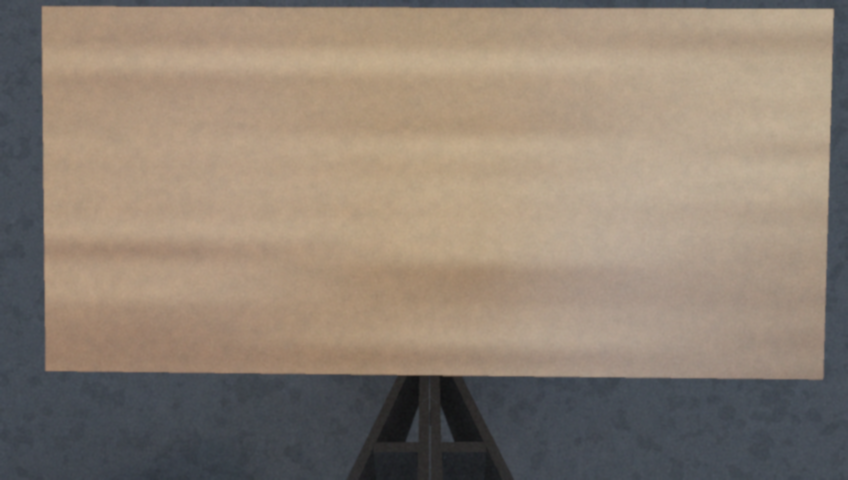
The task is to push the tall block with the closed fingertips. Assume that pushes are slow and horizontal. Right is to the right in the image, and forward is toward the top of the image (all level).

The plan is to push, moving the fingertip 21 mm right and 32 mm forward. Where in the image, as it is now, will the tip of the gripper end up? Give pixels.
(525, 225)

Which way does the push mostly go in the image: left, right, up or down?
up

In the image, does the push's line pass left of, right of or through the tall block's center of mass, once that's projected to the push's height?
Right of it

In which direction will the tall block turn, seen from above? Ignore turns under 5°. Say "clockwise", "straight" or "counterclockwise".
counterclockwise

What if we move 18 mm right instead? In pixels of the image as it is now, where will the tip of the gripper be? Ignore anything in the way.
(508, 371)
